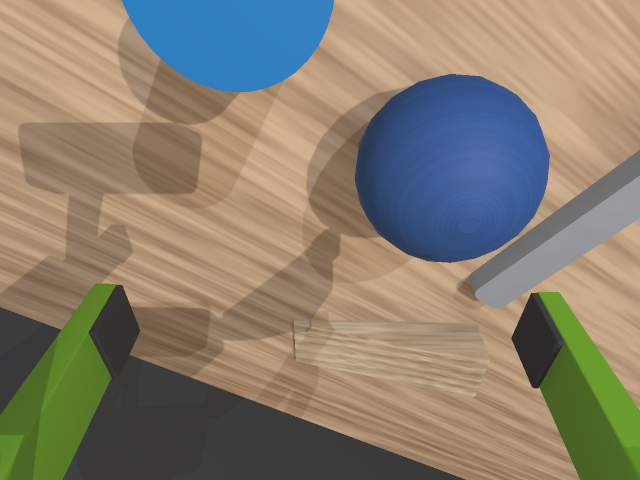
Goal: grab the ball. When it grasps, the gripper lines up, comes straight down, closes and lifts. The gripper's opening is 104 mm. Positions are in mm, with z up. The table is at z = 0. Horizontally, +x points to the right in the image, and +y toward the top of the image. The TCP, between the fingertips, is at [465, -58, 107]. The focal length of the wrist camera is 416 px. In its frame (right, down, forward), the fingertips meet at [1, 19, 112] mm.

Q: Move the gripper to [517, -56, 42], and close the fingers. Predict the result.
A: It's held firmly, and lifts cleanly.

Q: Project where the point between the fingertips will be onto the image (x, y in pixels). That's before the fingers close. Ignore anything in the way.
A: [462, 185]

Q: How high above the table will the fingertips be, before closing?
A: 42 mm

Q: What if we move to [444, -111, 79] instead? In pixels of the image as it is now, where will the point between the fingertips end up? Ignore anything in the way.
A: [272, 350]

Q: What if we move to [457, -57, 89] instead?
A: [301, 266]
